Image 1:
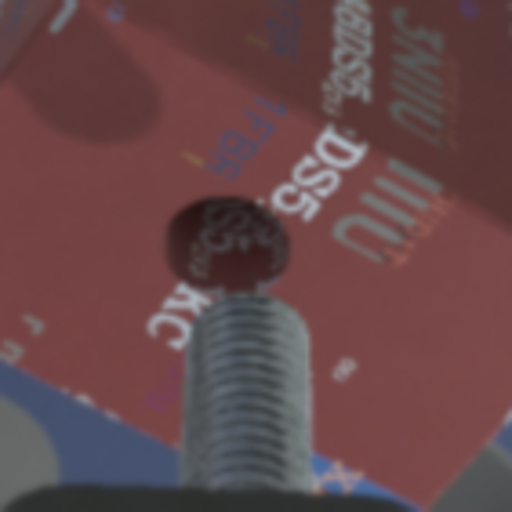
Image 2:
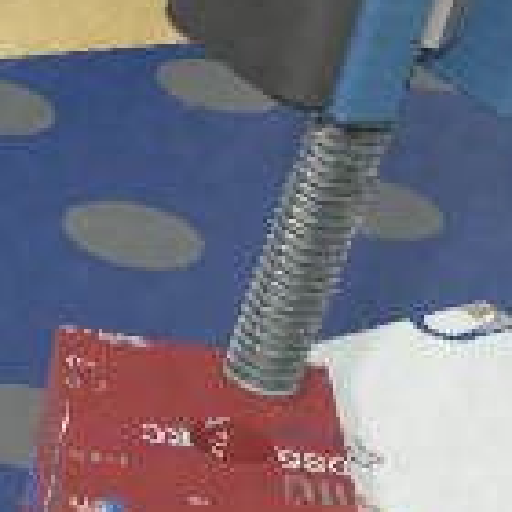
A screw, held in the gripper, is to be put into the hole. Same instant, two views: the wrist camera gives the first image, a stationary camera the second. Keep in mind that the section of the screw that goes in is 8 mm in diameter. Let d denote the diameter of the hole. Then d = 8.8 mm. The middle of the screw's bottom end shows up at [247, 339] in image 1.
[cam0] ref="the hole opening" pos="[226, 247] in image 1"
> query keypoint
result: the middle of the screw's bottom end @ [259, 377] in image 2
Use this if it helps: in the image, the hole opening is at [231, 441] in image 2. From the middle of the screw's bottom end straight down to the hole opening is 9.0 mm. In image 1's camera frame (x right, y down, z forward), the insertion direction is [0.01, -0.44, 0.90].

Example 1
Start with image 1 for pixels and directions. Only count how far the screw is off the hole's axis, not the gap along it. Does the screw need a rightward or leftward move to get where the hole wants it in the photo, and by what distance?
Leftward, 2.0 mm
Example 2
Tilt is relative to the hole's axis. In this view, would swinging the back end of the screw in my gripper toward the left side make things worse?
No
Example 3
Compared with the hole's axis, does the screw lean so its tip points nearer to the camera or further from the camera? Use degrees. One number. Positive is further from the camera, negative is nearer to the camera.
5
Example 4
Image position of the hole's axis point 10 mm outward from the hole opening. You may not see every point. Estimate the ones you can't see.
[215, 348]
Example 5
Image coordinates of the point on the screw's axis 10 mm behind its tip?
[246, 438]
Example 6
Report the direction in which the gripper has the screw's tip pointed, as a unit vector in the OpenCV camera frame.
[-0.05, -0.36, 0.93]
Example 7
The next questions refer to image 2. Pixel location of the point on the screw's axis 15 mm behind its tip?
[304, 252]
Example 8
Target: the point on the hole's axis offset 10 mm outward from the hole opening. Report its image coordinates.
[250, 359]
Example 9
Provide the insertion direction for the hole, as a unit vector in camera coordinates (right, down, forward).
[-0.09, 0.91, 0.41]
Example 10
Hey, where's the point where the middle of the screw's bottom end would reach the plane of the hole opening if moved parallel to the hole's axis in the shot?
[242, 452]
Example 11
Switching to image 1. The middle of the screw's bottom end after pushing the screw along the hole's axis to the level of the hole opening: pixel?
[255, 249]
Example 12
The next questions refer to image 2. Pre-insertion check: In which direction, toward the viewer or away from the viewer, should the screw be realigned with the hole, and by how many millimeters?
Away from the viewer, 1.5 mm
